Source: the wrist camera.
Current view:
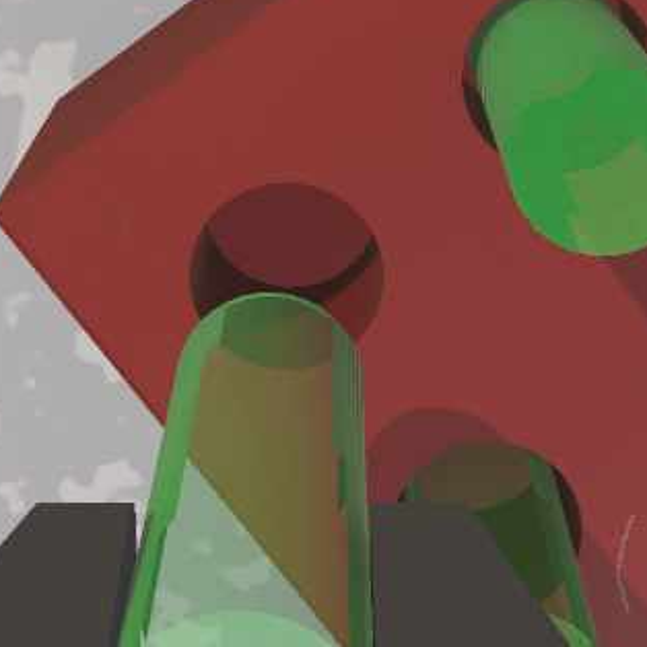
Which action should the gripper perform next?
It's lined up and straight, so push it straight in.
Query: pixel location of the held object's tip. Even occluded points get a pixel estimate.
(269, 375)
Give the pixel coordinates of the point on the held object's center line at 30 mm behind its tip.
(250, 604)
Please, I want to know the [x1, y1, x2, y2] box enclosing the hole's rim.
[189, 182, 383, 370]
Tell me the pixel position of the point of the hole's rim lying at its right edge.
(383, 284)
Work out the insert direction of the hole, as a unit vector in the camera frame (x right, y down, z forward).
[0.00, -0.18, 0.98]
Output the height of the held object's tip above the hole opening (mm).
18 mm
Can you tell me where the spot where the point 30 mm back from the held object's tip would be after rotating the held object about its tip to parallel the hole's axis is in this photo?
(250, 604)
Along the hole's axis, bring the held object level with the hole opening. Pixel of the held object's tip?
(277, 283)
